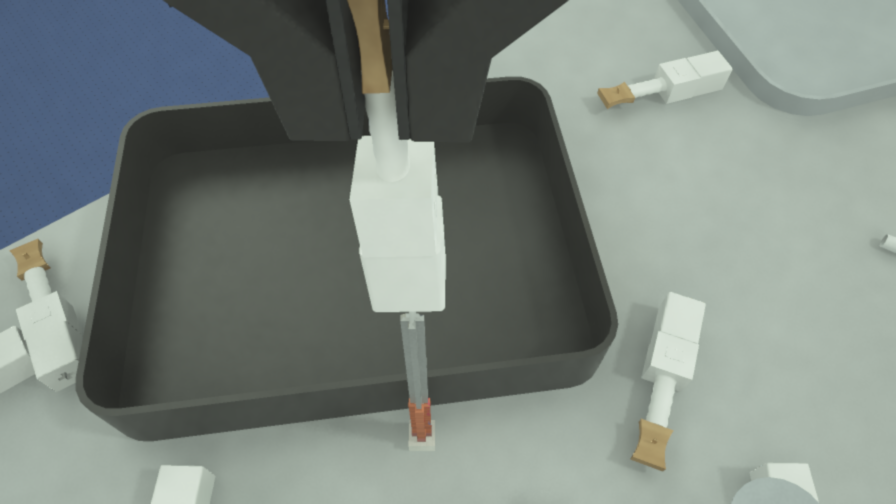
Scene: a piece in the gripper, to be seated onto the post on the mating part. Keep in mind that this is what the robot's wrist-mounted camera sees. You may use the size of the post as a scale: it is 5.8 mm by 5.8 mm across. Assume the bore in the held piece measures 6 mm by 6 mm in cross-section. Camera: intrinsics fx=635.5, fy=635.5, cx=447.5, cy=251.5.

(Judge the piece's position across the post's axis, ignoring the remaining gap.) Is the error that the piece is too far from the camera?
No
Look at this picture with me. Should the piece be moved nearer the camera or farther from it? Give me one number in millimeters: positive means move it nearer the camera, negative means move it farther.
-1 mm
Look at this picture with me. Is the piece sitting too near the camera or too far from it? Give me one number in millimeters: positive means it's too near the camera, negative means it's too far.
+1 mm
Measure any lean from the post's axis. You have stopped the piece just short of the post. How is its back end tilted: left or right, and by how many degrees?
Left, 2°
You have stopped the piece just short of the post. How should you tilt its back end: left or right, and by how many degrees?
Right, 2°
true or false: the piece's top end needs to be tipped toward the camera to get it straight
true
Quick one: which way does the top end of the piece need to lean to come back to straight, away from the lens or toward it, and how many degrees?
Toward the lens, 7°
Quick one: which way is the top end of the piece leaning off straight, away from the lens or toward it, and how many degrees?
Away from the lens, 7°
